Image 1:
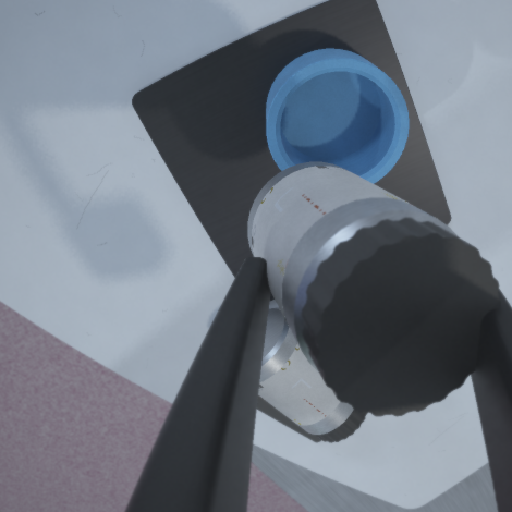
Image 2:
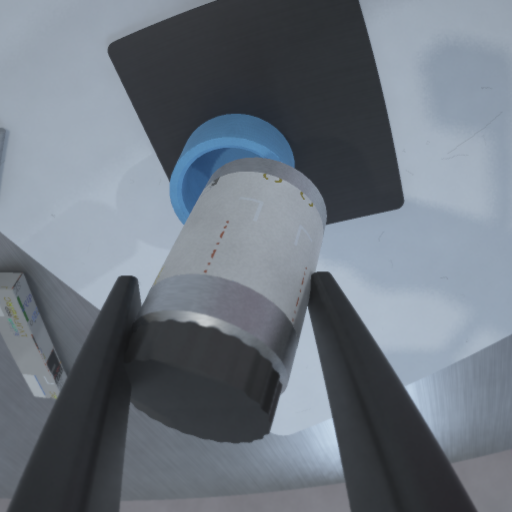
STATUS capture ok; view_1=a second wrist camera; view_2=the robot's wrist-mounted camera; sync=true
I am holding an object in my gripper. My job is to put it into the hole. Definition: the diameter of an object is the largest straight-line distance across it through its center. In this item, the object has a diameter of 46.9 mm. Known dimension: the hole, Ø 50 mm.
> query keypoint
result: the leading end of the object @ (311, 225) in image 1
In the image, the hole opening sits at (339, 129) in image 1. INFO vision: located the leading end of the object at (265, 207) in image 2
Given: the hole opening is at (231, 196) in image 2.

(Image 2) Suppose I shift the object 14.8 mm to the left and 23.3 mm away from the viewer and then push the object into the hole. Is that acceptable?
No. Swing the object's tail end 10 deg to the right and 11 deg toward the viewer, pivoting on its leading end. Then make that move, and slide it straight in.

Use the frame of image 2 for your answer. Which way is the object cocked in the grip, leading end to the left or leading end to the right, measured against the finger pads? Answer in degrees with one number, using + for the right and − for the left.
19

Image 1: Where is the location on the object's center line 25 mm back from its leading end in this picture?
(332, 246)

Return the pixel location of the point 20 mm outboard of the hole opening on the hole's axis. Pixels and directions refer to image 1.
(346, 143)

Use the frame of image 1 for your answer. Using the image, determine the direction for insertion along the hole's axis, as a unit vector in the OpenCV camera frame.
[-0.19, -0.54, 0.82]

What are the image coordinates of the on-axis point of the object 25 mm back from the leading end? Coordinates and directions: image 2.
(248, 252)

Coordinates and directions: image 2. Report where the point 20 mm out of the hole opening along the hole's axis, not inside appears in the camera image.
(227, 217)

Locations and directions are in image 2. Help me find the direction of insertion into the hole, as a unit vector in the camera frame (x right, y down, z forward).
[0.10, -0.66, 0.74]

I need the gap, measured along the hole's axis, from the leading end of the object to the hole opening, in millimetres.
45.6

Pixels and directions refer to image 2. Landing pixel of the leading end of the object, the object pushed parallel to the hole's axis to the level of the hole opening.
(269, 157)

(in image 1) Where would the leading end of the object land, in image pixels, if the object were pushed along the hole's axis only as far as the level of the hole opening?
(301, 179)

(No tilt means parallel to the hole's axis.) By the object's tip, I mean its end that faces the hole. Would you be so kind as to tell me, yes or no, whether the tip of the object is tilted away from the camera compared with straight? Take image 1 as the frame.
Yes

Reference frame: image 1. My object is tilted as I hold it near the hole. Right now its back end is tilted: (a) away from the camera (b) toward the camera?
b

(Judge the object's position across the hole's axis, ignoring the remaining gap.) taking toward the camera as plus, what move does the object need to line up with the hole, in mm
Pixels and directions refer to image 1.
+16.5 mm

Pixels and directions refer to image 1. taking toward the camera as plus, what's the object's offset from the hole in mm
-16.5 mm

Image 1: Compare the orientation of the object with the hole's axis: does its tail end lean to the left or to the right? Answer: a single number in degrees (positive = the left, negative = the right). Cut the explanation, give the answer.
-13
